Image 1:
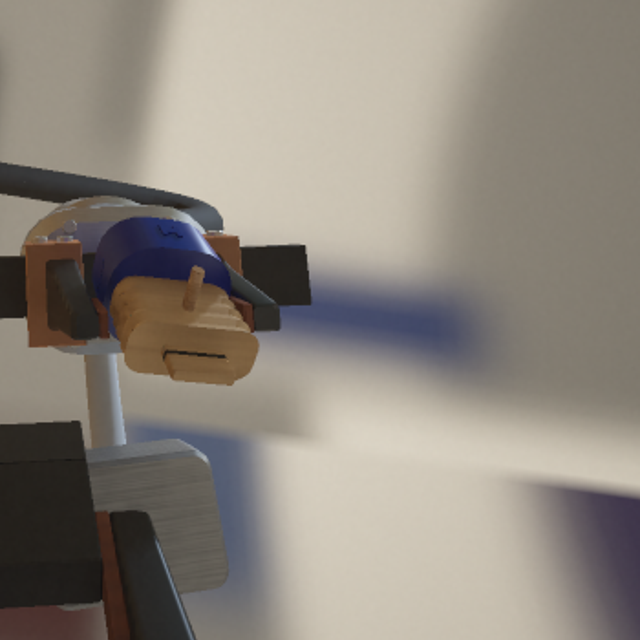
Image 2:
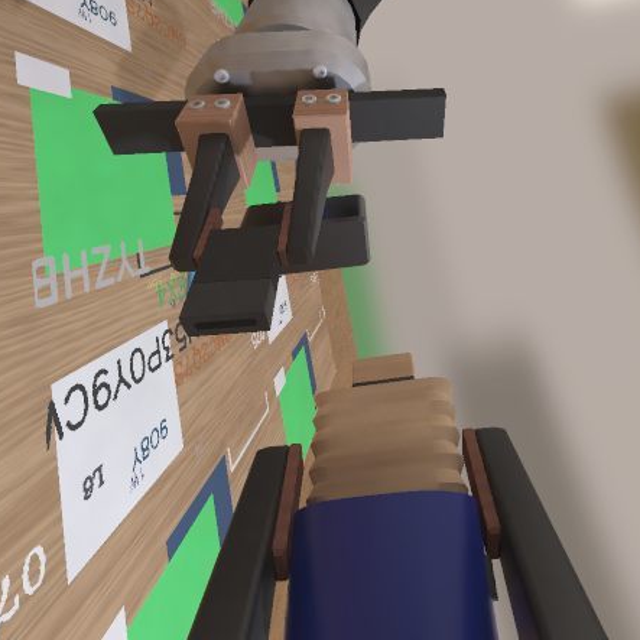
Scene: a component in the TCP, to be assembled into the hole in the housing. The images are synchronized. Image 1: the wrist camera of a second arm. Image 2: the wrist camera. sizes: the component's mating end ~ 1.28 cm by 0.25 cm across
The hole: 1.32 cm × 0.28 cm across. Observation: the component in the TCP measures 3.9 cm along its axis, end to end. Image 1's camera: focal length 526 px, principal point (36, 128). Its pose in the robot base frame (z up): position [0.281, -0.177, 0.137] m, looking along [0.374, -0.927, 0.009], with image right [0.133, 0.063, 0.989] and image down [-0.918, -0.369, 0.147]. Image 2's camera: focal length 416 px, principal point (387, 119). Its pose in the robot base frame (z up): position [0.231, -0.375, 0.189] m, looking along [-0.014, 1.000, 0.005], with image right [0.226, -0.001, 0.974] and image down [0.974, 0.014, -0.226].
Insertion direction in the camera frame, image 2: [-0.07, -0.56, 0.83]
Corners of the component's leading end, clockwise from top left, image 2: (353, 359), (410, 352), (411, 356), (356, 364)
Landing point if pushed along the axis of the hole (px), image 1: (218, 405)
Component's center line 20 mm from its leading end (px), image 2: (387, 479)

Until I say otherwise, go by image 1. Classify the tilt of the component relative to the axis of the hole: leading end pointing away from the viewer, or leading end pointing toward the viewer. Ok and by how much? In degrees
4.6° away

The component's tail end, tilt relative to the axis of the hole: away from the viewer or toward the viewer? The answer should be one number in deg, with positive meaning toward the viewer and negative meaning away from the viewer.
4.6
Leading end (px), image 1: (204, 378)
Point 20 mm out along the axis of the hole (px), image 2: (196, 433)
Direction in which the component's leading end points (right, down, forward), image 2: [-0.05, -0.62, 0.78]
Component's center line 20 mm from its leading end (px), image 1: (172, 311)
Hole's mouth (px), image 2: (225, 324)

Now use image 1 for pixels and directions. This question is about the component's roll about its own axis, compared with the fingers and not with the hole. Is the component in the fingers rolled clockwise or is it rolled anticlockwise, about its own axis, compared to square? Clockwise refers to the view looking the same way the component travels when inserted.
Anticlockwise
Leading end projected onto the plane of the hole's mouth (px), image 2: (380, 327)
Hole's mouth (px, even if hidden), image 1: (30, 441)

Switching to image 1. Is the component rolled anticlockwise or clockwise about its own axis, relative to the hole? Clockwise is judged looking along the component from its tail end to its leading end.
Anticlockwise
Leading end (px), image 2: (382, 358)

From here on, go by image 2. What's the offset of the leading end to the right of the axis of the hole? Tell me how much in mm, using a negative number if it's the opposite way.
33.9

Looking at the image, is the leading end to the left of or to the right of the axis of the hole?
Right
